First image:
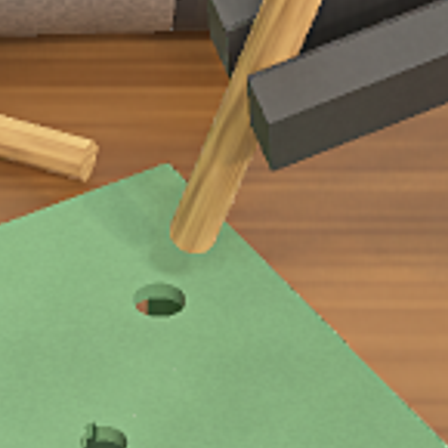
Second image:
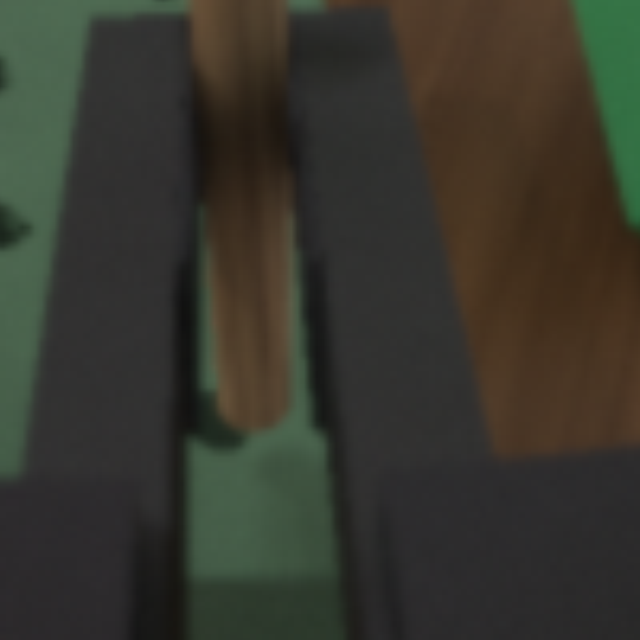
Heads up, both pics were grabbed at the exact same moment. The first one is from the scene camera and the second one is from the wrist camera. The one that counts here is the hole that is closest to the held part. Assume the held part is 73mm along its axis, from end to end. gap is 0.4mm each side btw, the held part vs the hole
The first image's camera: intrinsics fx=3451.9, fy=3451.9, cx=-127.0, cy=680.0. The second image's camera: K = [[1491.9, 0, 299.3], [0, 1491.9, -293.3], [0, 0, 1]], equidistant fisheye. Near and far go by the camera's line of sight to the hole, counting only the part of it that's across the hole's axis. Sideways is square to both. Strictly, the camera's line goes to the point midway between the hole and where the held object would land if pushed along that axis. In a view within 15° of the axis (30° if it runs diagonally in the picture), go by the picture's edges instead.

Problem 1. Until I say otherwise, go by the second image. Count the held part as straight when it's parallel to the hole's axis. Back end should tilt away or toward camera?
away

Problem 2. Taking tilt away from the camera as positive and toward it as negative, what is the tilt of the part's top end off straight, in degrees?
-13°

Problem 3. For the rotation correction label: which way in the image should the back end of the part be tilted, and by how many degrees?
Right, 18°

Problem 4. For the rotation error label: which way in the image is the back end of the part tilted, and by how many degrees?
Left, 18°

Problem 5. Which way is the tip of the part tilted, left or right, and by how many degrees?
Right, 18 degrees

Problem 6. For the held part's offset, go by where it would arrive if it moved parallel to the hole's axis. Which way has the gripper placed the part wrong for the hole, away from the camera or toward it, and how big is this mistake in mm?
Toward the camera, 4.1 mm.
